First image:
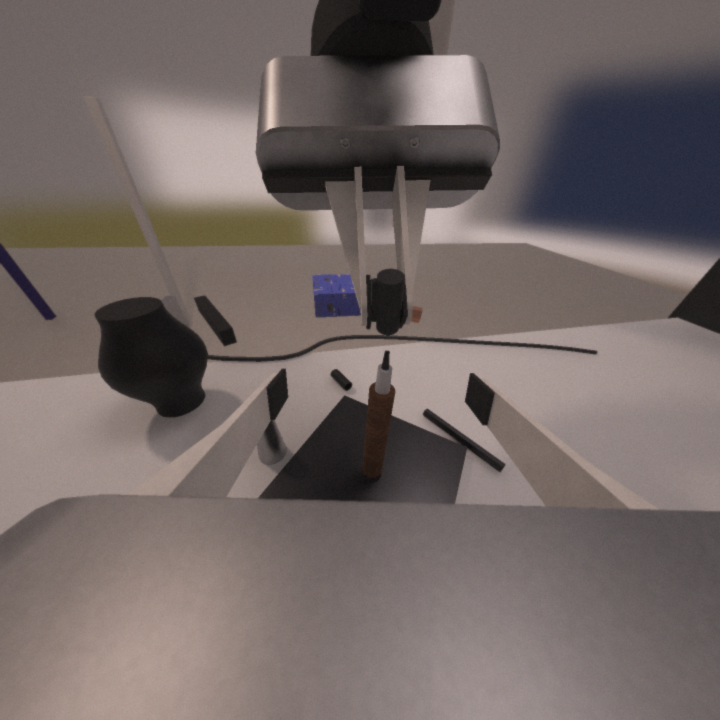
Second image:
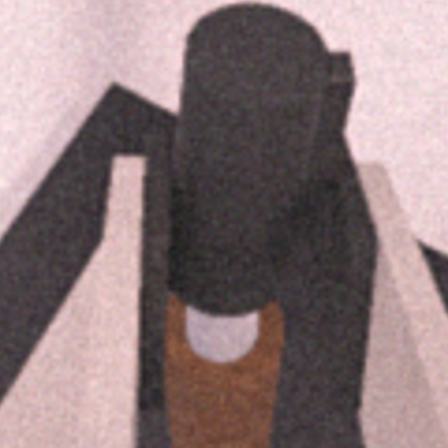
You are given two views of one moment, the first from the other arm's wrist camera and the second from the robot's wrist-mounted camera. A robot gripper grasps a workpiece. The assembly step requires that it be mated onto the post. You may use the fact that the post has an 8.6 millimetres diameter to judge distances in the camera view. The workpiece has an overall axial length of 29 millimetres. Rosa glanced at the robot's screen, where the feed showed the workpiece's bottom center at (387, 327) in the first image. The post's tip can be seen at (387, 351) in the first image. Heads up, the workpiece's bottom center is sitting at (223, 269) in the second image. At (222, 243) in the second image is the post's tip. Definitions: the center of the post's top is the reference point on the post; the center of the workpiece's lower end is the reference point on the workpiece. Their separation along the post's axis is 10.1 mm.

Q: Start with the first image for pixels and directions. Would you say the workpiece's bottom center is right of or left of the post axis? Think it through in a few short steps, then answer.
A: Bottom at (387, 327), post at (387, 351)
Gap along the axis ≈ 10.1 mm
Pushed straight on, it lands at (385, 344)
Its miss has a component of 2.7 px left
Scale that way ≈ 1.93 px/mm
Offset = 2.7 / 1.93 = 1.4 mm
So: Left
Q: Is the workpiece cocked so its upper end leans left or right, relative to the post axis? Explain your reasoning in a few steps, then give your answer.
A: Bottom at (387, 327)
20 mm back along its center line: (389, 294)
If it were straight, that would be at (392, 289)
The difference has a component of 1.8 px left
At about 2.22 px/mm, that's 1.8 / 2.22 = 0.8 mm
Its upper end leans asin(0.8 / 20) = 2° that way, so its bottom points right
So: Left
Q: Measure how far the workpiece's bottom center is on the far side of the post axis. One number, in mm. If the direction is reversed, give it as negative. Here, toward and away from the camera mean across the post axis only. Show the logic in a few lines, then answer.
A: The first image: bottom at (387, 327), post at (387, 351)
The second image: bottom at (223, 269), post at (222, 243)
Let g be the gap along the axis, d the offset away from the first image's camera, and s the offset to the right in the first image
s ≈ -1.4 mm
In the first image it looks 12.2 mm out along the axis: 0.82 g + 0.57 d = 12.2
In the second image it looks -2.4 mm out along the axis: 0.39 g - 0.91 d + 0.17 s = -2.4
Solving: g = 10.2 mm, d = 6.7 mm
So: +6.7
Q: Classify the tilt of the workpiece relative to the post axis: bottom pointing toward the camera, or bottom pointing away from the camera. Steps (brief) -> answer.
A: Bottom at (387, 327)
20 mm back along its center line: (389, 294)
If it were straight, that would be at (392, 289)
The difference has a component of 4.2 px toward the camera
At about 0.84 px/mm, that's 4.2 / 0.84 = 5.0 mm
Its upper end leans asin(5.0 / 20) = 14° that way, so its bottom points away from the camera
So: Away
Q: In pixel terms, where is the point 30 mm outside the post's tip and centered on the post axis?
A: (394, 295)
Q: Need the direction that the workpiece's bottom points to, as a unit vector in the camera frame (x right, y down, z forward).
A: [0.04, 0.63, 0.78]
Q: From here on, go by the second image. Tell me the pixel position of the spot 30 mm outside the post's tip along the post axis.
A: (223, 105)
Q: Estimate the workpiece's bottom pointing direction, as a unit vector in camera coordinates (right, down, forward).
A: [-0.05, 0.69, 0.72]
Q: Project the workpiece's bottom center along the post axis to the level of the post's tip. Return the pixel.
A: (223, 306)
